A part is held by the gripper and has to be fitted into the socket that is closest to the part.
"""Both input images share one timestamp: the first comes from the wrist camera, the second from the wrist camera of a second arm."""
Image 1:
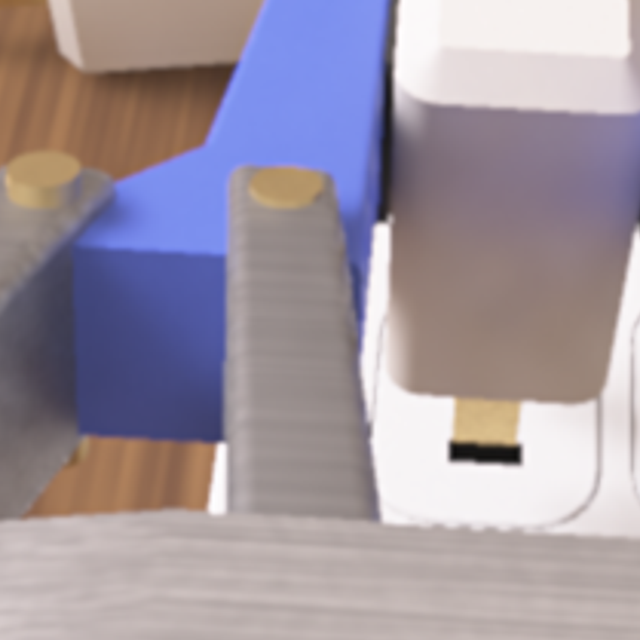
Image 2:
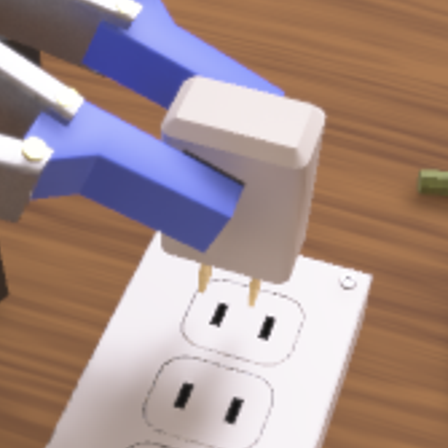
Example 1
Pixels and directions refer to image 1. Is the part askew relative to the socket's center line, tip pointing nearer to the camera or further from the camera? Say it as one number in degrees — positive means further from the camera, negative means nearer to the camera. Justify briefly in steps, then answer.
Tip at x=485, y=381
50 mm back along its center line: x=523, y=27
If it were straight, that would be at x=500, y=43
The difference has a component of 17.4 px further from the camera
At about 9.47 px/mm, that's 17.4 / 9.47 = 1.8 mm
Its rear end leans asin(1.8 / 50) = 2° that way, so its tip points nearer to the camera
=> -2

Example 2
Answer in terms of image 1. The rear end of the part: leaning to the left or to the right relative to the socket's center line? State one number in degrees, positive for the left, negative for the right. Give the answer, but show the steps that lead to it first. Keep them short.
Tip at x=485, y=381
50 mm back along its center line: x=523, y=27
If it were straight, that would be at x=500, y=43
The difference has a component of 21.9 px to the right
At about 12.69 px/mm, that's 21.9 / 12.69 = 1.7 mm
Its rear end leans asin(1.7 / 50) = 2° that way, so its tip points to the left
=> -2

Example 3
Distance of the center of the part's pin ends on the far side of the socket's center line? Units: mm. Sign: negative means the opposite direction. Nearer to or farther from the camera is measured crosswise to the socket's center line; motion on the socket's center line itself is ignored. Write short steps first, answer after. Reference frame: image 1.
Image 1: tip at x=485, y=381, socket at x=487, y=397
Image 2: tip at x=229, y=291, socket at x=243, y=321
Let g be the gap along the axis, d the offset away from image 1's camera, and s the offset to the right in image 1
s ≈ -0.3 mm
In image 1 it looks 1.6 mm out along the axis: 0.52 g + 0.86 d = 1.6
In image 2 it looks 7.1 mm out along the axis: 0.62 g - 0.21 d - 0.76 s = 7.1
Solving: g = 9.7 mm, d = -4.0 mm
=> -4.0

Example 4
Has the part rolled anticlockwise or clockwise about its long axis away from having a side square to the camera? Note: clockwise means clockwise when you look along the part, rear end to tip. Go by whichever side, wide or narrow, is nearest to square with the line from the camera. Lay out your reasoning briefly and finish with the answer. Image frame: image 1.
Across its tip, its midline runs from x=453, y=379 to x=517, y=383
Square to the camera, that would run from x=453, y=377 to x=517, y=385
So it's rolled about 4° anticlockwise
=> anticlockwise
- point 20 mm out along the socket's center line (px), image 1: x=493, y=287
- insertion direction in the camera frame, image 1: [0.00, 0.66, 0.75]
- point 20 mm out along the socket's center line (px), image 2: x=246, y=269
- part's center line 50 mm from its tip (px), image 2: x=241, y=147
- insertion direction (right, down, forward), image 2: [-0.02, 0.59, 0.81]
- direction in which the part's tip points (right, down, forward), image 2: [-0.04, 0.55, 0.83]
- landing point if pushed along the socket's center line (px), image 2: x=228, y=315
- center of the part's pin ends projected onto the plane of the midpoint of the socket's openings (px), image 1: x=483, y=432
